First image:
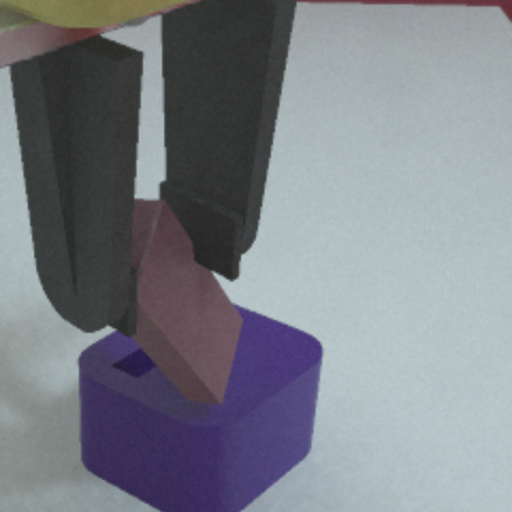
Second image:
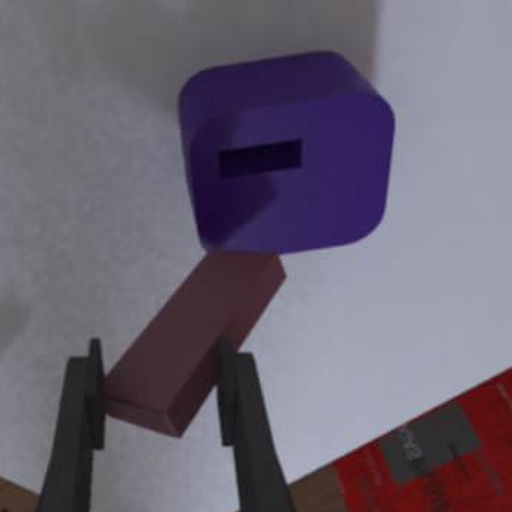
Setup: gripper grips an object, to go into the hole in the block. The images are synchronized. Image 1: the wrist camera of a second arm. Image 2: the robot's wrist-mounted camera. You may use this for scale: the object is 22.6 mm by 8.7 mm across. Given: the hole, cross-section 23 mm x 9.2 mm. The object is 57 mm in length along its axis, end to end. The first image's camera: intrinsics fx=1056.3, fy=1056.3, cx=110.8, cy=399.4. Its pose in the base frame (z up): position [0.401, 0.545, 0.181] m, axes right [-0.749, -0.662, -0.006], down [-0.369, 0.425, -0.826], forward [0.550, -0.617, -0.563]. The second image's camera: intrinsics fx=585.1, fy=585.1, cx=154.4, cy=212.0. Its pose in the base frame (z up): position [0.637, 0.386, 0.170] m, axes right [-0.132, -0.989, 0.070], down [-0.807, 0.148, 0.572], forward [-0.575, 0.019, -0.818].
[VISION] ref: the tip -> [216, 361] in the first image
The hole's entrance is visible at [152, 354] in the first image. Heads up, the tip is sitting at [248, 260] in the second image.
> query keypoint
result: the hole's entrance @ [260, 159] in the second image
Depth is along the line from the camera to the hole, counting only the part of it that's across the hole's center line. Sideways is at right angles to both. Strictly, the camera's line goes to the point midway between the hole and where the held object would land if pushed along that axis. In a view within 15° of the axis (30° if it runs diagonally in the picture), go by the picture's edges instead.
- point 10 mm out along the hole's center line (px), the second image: [268, 178]
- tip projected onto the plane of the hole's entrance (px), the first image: [214, 400]
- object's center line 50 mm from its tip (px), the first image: [141, 262]
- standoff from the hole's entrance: 11.5 mm

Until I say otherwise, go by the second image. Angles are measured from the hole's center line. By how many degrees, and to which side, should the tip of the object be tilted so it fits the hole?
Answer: 38° to the left
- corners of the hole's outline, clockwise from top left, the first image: [110, 365], [166, 332], [192, 343], [137, 378]

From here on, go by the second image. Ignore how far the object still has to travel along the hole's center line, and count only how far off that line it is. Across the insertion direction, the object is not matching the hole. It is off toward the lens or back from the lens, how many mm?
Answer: Back from the lens, 23.3 mm.
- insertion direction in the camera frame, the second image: [-0.07, -0.57, 0.82]

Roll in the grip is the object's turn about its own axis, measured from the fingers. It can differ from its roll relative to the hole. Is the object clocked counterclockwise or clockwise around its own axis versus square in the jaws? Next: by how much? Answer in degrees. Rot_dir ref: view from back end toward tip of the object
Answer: counterclockwise, 27°
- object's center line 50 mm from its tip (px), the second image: [150, 393]
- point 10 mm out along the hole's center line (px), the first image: [152, 321]
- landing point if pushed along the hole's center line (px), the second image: [240, 236]

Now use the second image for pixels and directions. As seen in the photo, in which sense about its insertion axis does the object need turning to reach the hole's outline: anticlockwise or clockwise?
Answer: clockwise
